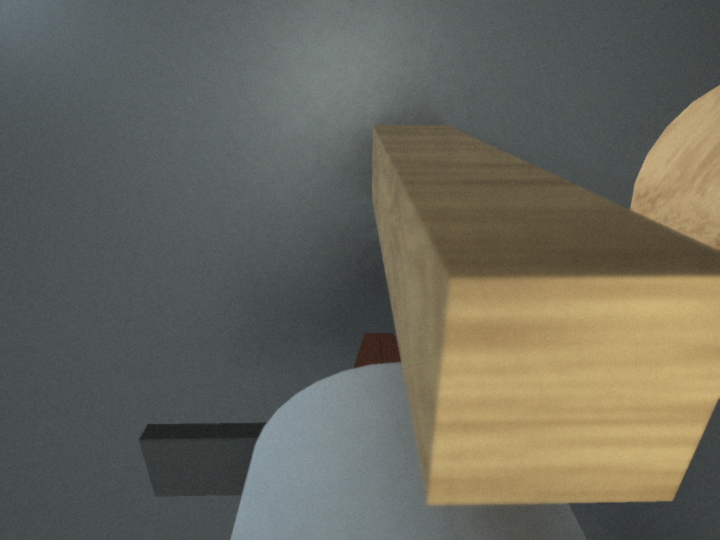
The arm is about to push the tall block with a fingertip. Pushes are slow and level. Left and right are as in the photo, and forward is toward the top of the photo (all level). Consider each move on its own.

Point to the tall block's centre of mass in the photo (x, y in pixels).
[442, 212]

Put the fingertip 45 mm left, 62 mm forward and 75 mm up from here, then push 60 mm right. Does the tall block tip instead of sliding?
Yes.

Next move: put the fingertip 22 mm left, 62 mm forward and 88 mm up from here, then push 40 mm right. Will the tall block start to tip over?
Yes.
